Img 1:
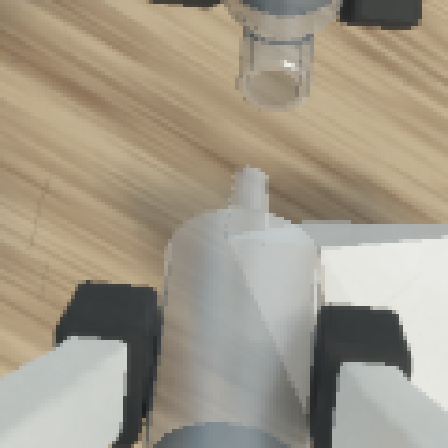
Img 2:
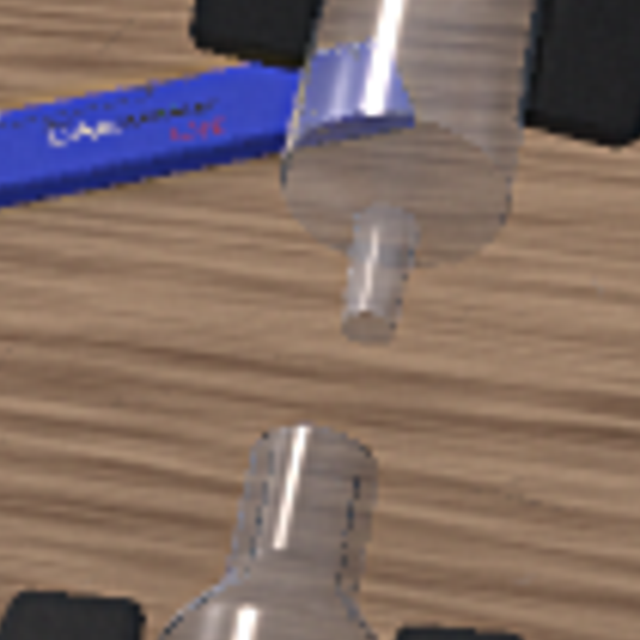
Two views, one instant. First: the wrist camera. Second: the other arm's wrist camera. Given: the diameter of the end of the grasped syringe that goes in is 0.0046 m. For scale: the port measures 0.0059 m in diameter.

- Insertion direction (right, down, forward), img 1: [0.05, -0.81, 0.58]
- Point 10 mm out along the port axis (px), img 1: [268, 152]
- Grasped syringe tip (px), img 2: [367, 328]
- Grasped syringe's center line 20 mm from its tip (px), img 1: [237, 316]
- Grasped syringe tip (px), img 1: [250, 178]
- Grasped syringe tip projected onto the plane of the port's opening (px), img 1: [257, 95]
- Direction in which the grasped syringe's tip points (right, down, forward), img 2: [-0.16, 0.85, -0.50]
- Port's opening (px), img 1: [273, 88]
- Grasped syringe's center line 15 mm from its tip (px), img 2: [400, 163]
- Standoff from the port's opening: 13 mm
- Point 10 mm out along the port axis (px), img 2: [339, 344]

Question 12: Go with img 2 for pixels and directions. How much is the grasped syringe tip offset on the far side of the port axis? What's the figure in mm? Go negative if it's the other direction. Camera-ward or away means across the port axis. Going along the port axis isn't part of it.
1
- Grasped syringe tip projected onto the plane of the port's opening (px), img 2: [338, 478]
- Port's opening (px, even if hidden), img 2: [316, 461]

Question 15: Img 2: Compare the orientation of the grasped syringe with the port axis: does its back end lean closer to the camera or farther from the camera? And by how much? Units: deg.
2° closer

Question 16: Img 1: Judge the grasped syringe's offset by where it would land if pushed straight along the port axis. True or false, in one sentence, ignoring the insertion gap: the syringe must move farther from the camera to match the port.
False, it must not move farther from the camera.

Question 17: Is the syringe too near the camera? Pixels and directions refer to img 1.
No
